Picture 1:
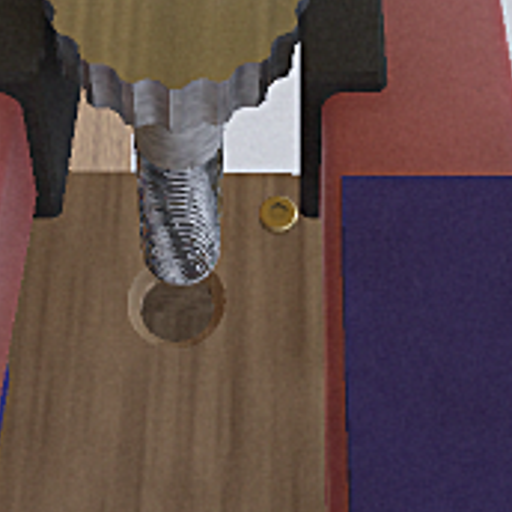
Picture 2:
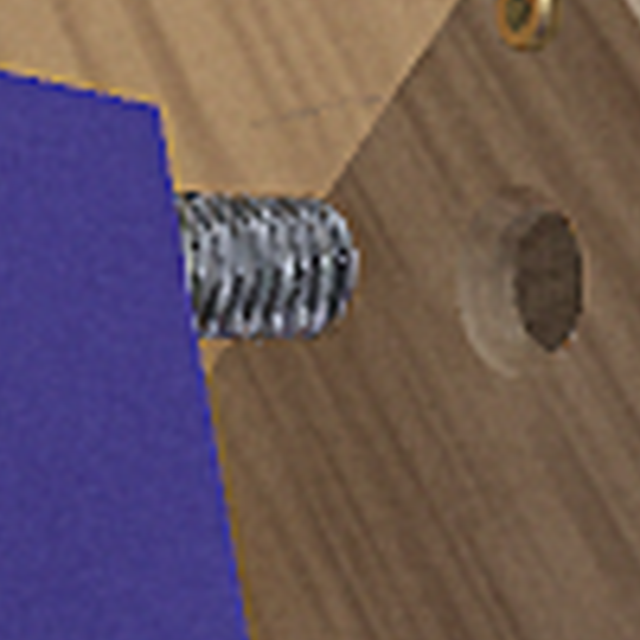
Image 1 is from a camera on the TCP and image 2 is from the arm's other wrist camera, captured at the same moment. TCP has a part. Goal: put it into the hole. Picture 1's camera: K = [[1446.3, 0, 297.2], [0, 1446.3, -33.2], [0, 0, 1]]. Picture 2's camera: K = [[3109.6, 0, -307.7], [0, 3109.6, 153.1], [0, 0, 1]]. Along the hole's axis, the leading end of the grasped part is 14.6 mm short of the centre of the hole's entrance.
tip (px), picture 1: (180, 250)
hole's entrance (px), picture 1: (176, 301)
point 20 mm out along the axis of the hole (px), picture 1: (168, 227)
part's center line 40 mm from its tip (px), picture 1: (177, 58)
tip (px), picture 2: (313, 269)
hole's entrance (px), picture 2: (518, 281)
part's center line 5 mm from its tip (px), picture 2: (237, 267)
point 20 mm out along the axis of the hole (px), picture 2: (219, 278)
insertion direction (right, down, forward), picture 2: [0.91, 0.03, 0.42]
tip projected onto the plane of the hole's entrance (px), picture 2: (528, 271)
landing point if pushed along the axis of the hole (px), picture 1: (185, 302)

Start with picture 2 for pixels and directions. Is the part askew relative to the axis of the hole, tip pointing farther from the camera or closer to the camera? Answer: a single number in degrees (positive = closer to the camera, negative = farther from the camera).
-2

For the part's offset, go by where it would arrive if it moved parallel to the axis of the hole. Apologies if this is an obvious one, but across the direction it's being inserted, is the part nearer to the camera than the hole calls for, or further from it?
nearer

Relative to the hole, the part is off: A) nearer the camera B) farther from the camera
A

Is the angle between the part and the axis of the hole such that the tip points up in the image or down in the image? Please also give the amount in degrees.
0 deg

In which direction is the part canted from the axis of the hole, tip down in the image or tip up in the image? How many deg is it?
0 deg

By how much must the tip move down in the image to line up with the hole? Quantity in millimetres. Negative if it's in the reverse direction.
0.6
